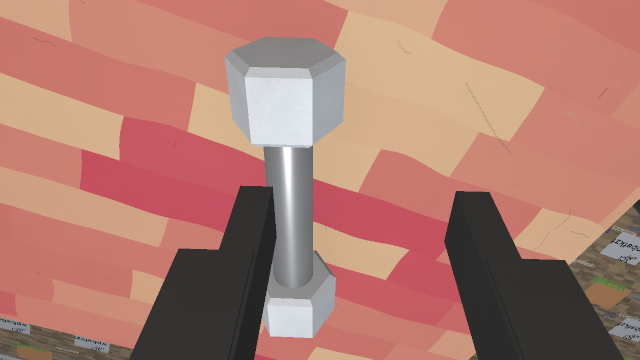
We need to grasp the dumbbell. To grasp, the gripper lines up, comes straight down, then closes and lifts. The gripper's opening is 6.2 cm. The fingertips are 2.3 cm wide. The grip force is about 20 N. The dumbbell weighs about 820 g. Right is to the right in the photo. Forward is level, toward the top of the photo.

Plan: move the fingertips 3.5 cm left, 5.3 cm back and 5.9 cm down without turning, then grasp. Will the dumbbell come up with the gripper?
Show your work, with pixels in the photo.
Open fingertips: [231, 215] and [343, 218]
Their height above the table: 2.1 cm
Way in: clear.
The fingers overlap it by 1.3 cm from their tips.
Width at the pads: 2.4 cm
Once gripped, the pads press on it head-on.
Weight: about 820 g
Center of mass: [290, 208], 0.7 cm horizontally from the middle of where it's gripped
The pads can hold that.
Answer: Yes

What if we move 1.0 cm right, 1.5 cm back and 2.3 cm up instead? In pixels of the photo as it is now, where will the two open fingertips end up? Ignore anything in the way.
[299, 291] and [487, 297]

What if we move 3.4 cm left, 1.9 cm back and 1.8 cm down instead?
[204, 216] and [351, 220]
